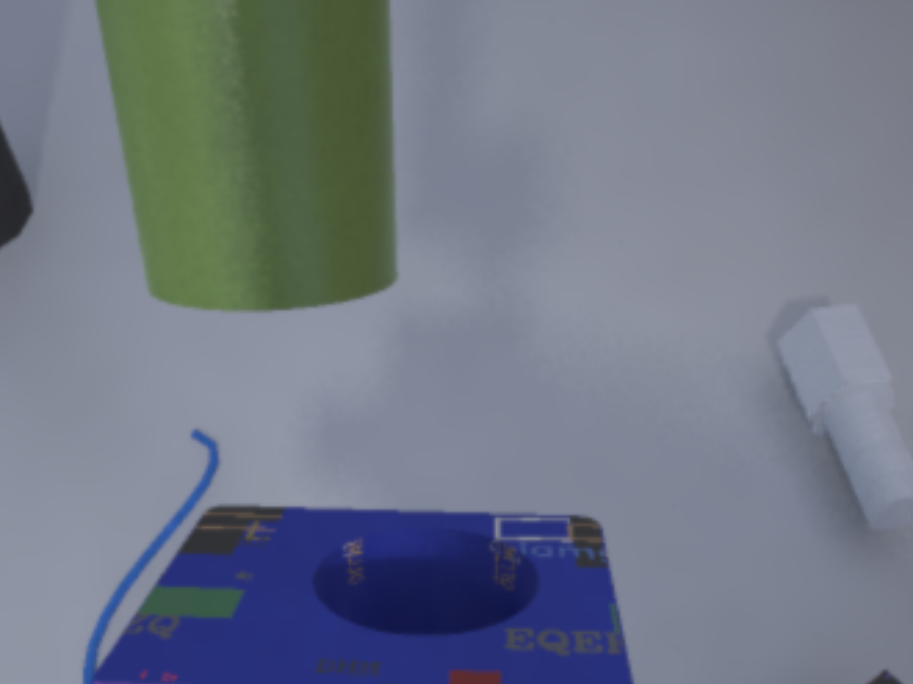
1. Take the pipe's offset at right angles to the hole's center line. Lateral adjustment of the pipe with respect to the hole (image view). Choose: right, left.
Right
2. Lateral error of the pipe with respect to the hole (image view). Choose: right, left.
Left
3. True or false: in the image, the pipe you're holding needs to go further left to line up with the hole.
False
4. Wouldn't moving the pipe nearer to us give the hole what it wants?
Yes
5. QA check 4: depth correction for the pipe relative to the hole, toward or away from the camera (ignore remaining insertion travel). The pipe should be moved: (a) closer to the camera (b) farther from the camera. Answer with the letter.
a
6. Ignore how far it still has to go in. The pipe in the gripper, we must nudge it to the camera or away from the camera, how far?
To the camera, 8.3 mm.
